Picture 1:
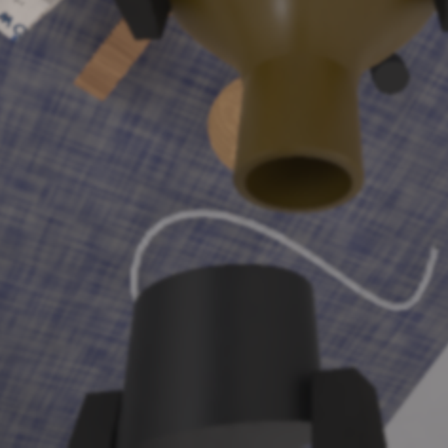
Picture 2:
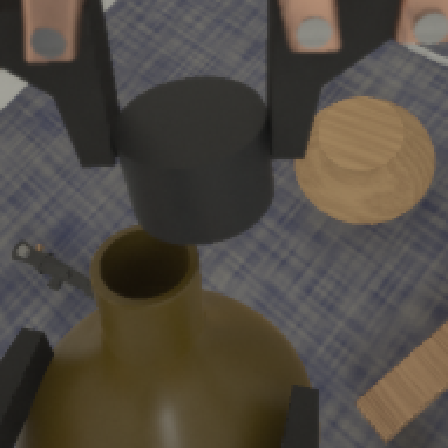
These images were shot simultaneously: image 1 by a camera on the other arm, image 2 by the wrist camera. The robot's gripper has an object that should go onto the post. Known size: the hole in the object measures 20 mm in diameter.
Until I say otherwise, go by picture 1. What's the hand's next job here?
Swing the object's back end 6 deg left, pivoting on its leading end. Shift the object 9 mm right and 7 mm towards the camera. Then push it straight on.
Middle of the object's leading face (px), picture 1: [226, 298]
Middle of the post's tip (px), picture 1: [298, 184]
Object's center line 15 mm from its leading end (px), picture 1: [224, 440]
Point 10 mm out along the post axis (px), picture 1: [297, 255]
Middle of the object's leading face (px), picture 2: [203, 193]
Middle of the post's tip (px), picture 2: [144, 262]
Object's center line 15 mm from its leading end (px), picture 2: [189, 121]
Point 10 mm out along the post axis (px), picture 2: [138, 222]
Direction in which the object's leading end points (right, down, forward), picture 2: [0.13, 0.81, 0.57]
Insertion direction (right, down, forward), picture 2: [0.03, 0.80, 0.60]
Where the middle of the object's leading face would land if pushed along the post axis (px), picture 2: [207, 247]
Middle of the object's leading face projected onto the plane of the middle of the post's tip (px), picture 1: [236, 204]
